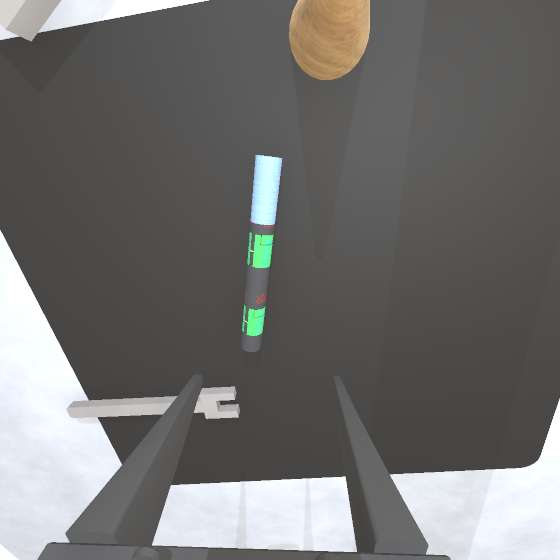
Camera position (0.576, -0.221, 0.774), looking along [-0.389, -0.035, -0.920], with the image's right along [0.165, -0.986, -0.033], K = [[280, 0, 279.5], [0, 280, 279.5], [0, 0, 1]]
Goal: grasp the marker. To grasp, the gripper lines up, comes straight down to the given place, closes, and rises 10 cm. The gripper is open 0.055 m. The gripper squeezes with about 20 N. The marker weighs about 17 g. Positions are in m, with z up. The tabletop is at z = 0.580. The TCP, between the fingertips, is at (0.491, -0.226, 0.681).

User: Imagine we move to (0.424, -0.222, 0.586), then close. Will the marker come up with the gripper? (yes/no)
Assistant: no

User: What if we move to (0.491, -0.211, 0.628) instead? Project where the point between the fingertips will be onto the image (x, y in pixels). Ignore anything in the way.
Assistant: (247, 310)
